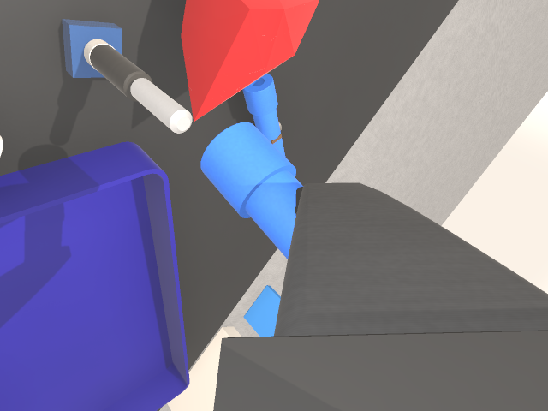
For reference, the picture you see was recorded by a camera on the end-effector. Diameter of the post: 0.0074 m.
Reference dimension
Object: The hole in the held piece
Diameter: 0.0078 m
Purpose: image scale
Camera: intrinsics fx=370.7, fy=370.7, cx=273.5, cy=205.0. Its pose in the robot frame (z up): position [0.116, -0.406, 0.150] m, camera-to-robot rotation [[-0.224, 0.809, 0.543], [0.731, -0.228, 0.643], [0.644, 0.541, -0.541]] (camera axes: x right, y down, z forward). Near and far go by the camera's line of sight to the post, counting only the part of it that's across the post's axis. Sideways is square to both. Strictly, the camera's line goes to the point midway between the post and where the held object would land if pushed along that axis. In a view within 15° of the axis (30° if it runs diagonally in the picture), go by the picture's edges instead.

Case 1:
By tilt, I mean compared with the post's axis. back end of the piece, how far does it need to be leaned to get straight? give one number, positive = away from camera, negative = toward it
-14°
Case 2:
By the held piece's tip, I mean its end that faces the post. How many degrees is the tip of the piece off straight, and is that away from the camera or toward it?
14°, toward the camera
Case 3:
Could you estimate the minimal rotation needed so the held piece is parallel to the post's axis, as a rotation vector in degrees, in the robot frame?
[6, -15, 0]
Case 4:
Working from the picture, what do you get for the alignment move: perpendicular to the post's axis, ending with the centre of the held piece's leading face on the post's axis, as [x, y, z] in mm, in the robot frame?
[4.0, 1.3, 0.0]
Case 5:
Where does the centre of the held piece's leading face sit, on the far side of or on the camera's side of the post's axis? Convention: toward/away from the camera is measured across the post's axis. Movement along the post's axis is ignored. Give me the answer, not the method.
camera's side
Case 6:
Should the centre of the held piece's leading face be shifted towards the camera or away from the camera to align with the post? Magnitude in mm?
3.5 mm away
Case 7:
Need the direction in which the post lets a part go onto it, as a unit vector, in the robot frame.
[0.00, 0.00, -1.00]
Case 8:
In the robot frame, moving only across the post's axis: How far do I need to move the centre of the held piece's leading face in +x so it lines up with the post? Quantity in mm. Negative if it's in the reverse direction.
4.0
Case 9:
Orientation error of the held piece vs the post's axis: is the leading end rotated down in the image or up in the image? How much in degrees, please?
8 degrees up
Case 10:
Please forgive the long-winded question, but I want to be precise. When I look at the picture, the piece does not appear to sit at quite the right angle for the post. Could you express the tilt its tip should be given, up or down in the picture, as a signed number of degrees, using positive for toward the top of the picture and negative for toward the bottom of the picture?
-8°
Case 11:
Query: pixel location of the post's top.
(183, 123)
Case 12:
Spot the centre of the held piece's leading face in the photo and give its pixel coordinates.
(229, 149)
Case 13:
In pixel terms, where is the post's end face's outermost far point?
(188, 127)
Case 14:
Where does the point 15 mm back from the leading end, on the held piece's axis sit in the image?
(267, 191)
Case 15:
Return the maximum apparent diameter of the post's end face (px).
15
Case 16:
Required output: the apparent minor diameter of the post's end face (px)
12
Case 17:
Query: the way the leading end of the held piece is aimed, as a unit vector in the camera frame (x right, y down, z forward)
[-0.64, -0.70, 0.32]
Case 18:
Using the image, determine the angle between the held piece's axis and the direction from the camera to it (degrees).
60
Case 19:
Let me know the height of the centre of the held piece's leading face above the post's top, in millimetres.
23.3
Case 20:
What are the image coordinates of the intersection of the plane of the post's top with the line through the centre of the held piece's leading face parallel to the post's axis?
(180, 111)
